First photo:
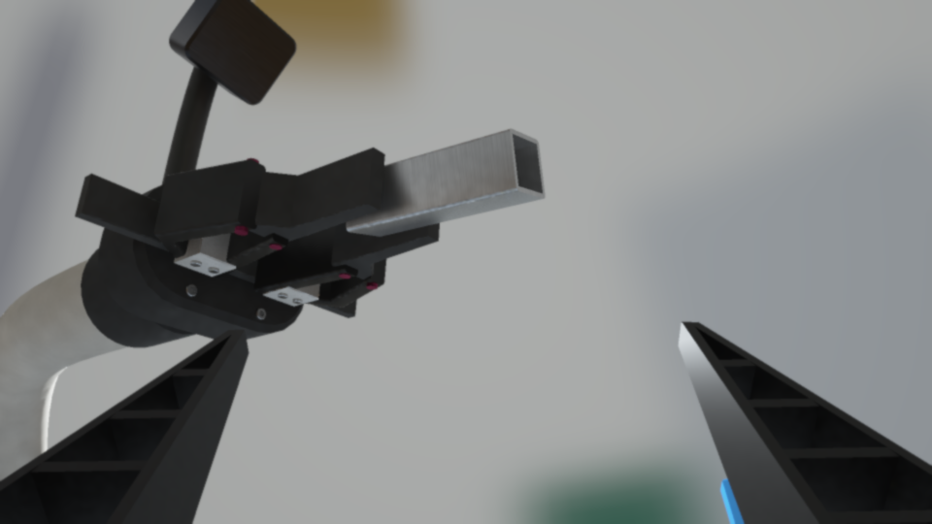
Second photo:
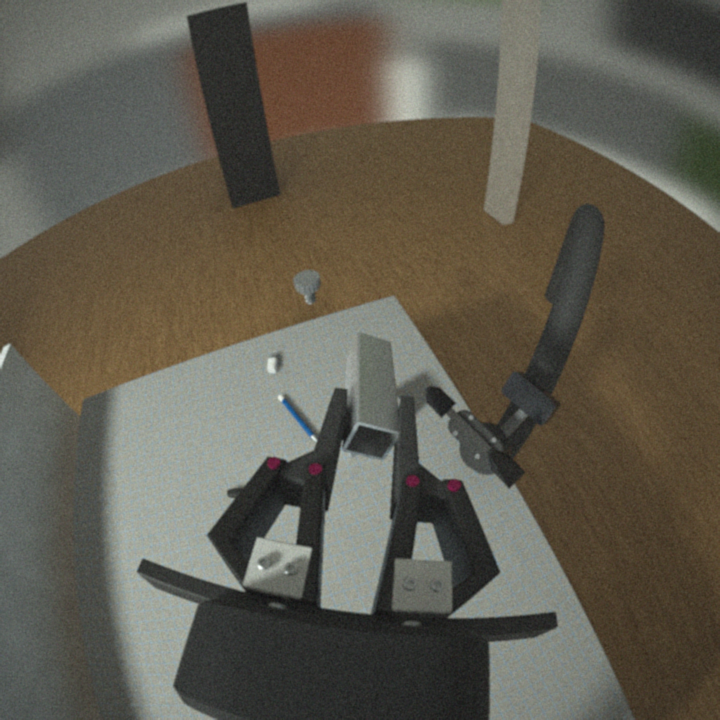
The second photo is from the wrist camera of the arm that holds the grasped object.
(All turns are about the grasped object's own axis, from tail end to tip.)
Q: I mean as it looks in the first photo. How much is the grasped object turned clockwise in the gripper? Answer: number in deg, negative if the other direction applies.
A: -17
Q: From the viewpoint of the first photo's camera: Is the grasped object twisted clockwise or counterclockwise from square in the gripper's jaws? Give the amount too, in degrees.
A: counterclockwise, 17°
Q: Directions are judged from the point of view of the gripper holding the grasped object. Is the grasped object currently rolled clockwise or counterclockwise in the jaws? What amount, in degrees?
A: clockwise, 17°
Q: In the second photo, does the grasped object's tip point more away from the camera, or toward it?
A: away
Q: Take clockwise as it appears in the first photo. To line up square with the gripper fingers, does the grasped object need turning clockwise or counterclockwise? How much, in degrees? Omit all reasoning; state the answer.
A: clockwise, 17°
